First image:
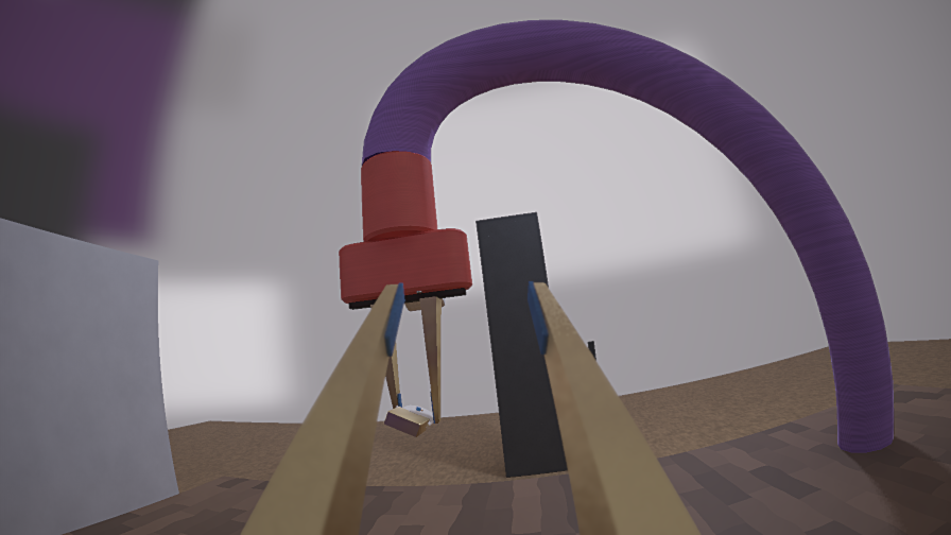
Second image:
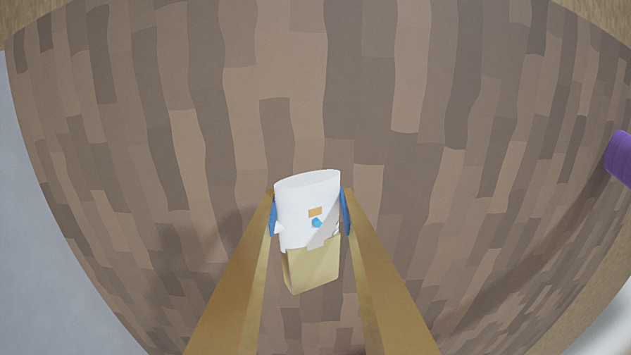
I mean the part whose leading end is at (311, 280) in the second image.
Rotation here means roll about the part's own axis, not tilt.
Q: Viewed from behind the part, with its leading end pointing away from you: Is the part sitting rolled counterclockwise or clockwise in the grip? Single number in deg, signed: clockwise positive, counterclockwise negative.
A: -26

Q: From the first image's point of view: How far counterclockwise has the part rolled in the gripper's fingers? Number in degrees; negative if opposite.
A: -26

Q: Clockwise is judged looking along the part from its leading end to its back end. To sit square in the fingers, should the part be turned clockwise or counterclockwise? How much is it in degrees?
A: Counterclockwise, 26 deg

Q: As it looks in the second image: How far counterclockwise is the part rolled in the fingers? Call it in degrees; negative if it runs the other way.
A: 26
